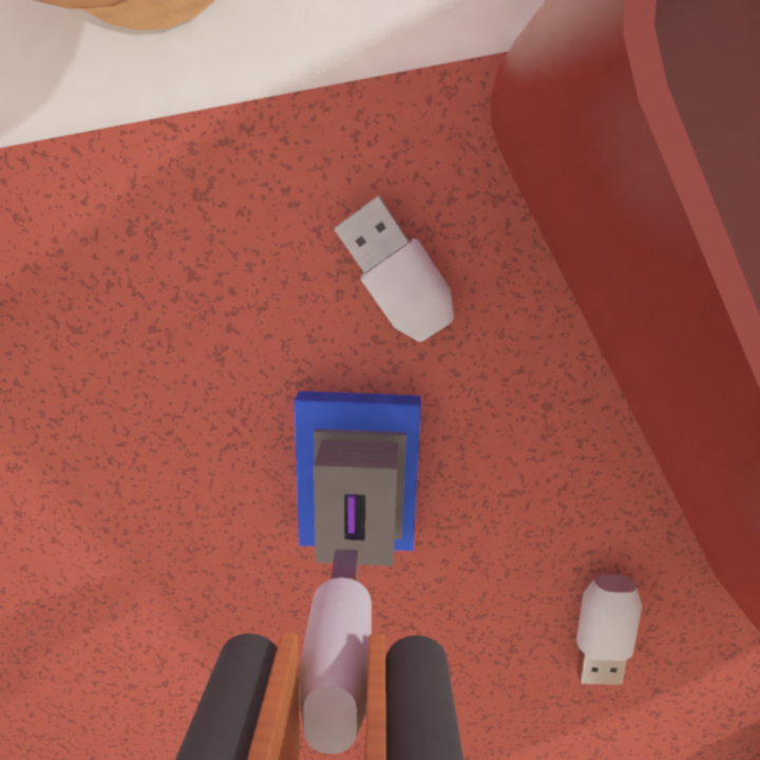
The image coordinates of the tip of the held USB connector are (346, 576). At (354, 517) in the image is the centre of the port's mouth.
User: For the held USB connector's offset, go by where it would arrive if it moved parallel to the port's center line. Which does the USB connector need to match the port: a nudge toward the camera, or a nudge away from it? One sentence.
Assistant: It needs a nudge toward the camera.
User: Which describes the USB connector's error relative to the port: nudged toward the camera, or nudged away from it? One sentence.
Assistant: It's nudged away from the camera.
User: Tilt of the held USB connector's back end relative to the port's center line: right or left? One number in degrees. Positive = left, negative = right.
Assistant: -1
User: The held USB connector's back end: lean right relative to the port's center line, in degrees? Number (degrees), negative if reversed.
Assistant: 1
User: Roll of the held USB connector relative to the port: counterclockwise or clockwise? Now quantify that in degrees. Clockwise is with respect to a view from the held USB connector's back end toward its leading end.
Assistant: 1° counterclockwise
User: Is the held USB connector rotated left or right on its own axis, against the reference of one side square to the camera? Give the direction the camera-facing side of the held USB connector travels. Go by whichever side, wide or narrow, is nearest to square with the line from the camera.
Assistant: Left
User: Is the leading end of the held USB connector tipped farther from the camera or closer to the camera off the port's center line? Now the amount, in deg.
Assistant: 8° farther
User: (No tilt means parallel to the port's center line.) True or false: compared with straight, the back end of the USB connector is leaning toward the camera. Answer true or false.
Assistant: true
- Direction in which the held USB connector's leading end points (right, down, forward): [0.00, -0.21, 0.98]
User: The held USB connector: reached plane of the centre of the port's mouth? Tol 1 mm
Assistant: No
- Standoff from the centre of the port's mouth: 18.8 mm
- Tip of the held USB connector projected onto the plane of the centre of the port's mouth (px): (354, 520)
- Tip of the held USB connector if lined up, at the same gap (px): (346, 573)
